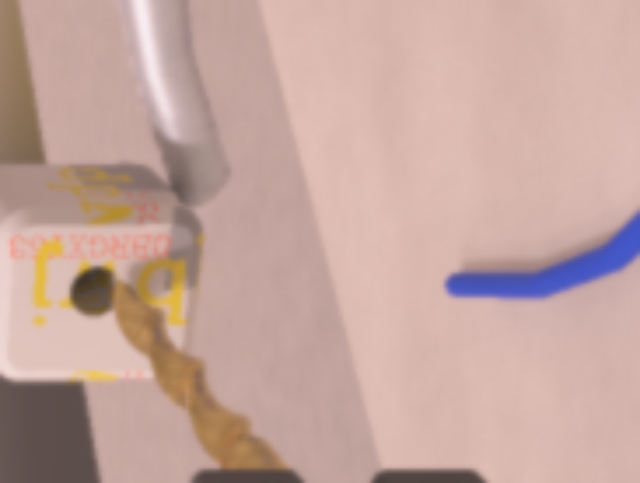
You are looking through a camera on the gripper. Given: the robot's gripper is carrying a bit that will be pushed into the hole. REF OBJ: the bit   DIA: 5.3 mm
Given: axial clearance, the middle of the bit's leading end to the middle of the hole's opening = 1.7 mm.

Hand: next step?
Swing the bit's tail end 2.7° to the left and 2.8° toward the top of the picture, pivoting on its leading end. Shift the bit 3 mm to the left. Then guide it straight in.
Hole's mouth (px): [95, 291]
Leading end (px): [127, 299]
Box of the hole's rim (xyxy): [69, 266, 122, 316]
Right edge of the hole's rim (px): [122, 291]
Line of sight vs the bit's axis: 28.5°
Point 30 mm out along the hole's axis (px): [165, 394]
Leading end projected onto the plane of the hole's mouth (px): [123, 294]
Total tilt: 3.9°
